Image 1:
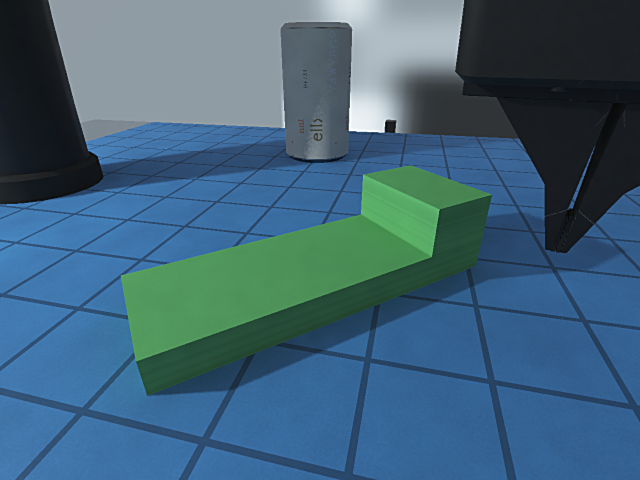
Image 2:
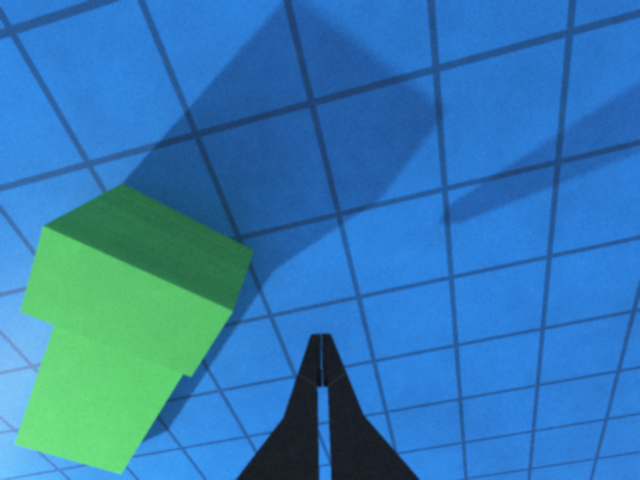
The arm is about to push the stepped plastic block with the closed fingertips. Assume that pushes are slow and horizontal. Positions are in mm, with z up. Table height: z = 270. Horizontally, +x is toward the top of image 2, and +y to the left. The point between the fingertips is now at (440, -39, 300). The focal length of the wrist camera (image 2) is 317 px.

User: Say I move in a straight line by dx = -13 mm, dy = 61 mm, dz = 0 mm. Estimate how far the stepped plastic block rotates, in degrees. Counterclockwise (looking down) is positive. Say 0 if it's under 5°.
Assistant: 0

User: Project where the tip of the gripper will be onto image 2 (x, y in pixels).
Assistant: (167, 364)

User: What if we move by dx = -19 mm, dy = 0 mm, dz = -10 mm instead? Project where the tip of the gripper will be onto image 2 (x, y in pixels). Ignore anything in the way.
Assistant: (320, 354)

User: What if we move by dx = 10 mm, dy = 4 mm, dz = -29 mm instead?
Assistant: (311, 275)

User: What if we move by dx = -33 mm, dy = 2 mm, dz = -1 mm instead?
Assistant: (316, 392)

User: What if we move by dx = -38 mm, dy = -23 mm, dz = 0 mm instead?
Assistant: (372, 401)

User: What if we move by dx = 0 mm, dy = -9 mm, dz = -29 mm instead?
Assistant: (339, 292)

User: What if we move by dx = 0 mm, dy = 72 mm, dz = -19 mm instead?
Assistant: (154, 308)
